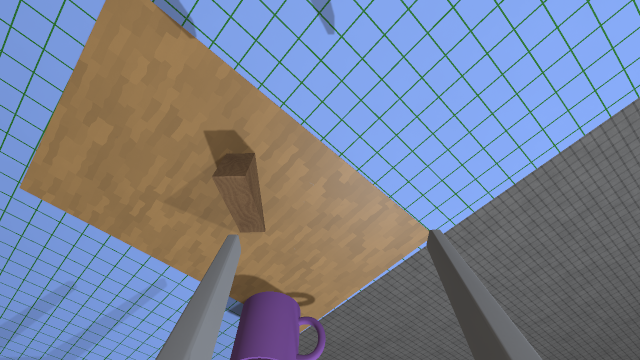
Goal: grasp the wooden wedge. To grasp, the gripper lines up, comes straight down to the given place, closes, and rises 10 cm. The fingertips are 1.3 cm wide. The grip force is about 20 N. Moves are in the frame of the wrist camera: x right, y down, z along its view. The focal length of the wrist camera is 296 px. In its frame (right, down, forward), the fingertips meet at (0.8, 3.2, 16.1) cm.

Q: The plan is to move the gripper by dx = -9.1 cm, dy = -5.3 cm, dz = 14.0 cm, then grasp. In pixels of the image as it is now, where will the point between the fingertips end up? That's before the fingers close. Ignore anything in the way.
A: (237, 159)

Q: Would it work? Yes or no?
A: Yes
